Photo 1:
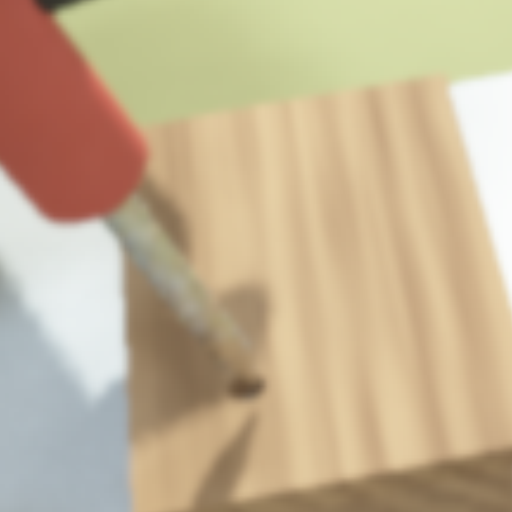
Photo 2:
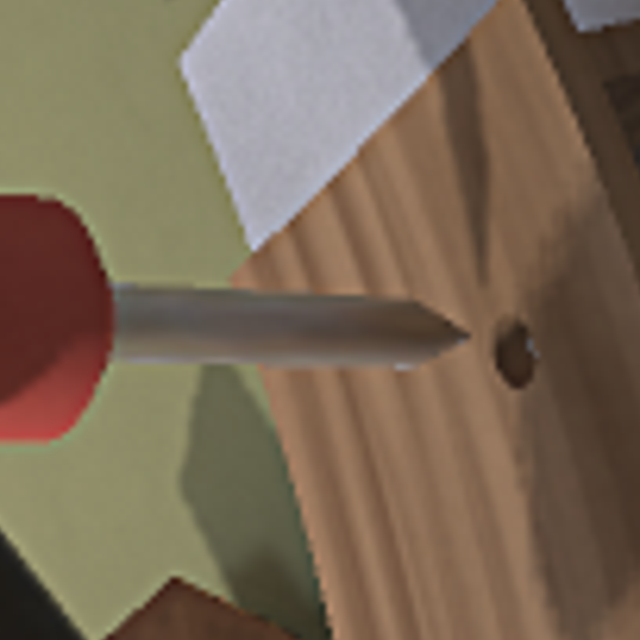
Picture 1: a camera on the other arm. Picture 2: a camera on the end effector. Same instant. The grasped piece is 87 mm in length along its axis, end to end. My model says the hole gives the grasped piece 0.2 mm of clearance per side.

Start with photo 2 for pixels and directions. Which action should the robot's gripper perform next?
Tilt the grasped piece's rear end 10° down in the image and 14° away from the camera, pivoting on its leading end. Shift the grasped piece 1.5 mm down in the image and 1.6 mm toward the camera. Then guide it straight in.
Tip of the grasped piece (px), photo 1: (256, 382)
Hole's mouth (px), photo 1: (246, 387)
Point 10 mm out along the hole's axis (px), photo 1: (226, 315)
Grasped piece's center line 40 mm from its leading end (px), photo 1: (47, 119)
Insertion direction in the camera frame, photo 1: [0.07, 0.67, 0.74]
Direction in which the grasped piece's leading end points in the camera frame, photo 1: [0.30, 0.49, 0.82]
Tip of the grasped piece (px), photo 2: (467, 336)
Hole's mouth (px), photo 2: (513, 351)
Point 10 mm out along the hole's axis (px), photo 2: (387, 389)
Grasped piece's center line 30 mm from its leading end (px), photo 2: (87, 321)
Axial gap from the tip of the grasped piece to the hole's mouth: 2.0 mm
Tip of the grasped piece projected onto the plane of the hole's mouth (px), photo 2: (491, 329)
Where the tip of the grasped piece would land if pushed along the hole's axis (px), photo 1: (260, 396)
